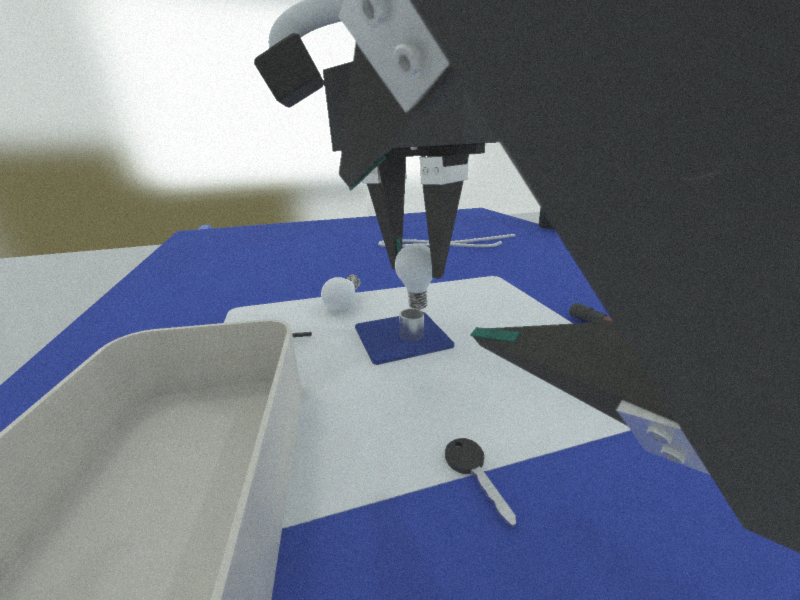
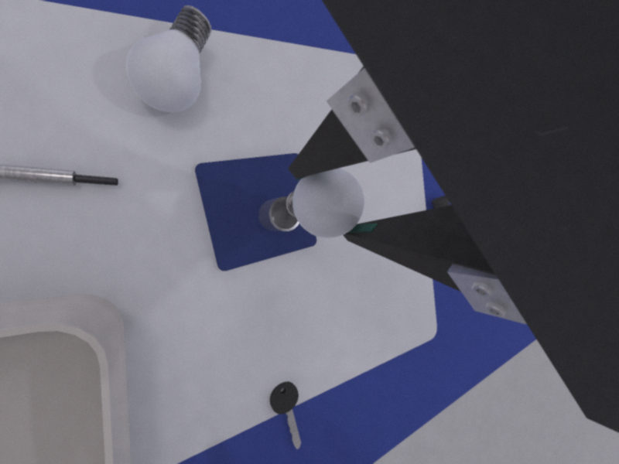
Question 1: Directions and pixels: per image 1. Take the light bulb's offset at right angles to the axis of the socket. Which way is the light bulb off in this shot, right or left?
It's off to the right.

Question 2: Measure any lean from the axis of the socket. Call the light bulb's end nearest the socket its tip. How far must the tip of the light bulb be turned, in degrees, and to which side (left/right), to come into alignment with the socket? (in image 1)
2.5 degrees, left

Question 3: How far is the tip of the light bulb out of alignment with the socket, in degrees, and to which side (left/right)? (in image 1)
2.5 degrees, right

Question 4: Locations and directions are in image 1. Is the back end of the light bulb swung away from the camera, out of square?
No

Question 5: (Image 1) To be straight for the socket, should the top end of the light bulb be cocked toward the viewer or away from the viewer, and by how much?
Away from the viewer, 3.8°

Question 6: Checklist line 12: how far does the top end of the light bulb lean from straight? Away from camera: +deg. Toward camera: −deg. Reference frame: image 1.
-3.8°

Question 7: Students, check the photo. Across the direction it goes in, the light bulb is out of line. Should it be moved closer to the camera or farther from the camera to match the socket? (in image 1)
Closer

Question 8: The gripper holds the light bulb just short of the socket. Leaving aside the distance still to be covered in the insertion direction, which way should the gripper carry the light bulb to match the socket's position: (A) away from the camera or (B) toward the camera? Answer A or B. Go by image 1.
B
